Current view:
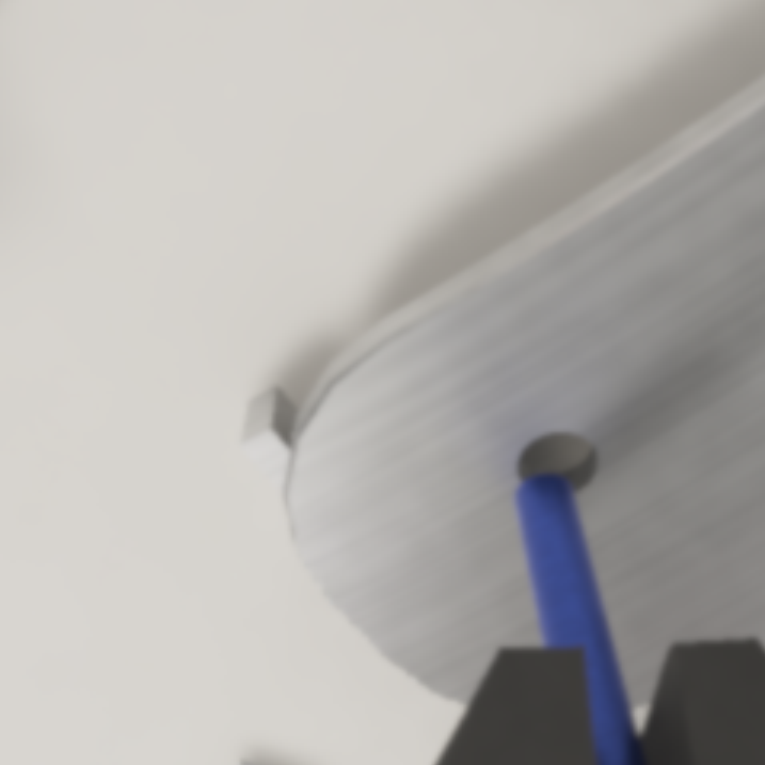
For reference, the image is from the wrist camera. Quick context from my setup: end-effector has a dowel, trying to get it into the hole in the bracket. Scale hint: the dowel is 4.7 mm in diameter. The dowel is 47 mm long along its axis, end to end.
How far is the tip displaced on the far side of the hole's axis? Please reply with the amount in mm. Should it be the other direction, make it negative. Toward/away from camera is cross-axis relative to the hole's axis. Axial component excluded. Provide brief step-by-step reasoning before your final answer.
Tip at (544, 497), hole at (557, 465)
Gap along the axis ≈ 0.3 mm
Pushed straight in, it lands at (543, 495)
Its miss has a component of 28.0 px farther from the camera
Scale that way ≈ 10.17 px/mm
Offset = 28.0 / 10.17 = 2.8 mm
=> 2.8
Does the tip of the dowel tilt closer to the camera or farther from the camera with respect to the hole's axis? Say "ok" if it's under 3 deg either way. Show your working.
If it were straight, the dowel would be seen about 35° from end-on
It's seen about 35° from end-on
Its back end leans 35 - 35 = 0°
=> ok
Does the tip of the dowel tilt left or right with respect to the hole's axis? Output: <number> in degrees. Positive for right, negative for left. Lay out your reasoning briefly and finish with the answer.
Tip at (544, 497)
20 mm back along its center line: (580, 654)
If it were straight, that would be at (567, 654)
The difference has a component of 12.9 px right
At about 15.23 px/mm, that's 12.9 / 15.23 = 0.8 mm
Its back end leans asin(0.8 / 20) = 2° that way, so its tip points left
=> -2
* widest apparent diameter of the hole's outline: 83 px
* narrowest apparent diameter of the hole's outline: 65 px
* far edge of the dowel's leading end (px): (547, 520)
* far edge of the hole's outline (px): (562, 496)
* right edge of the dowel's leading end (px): (574, 491)
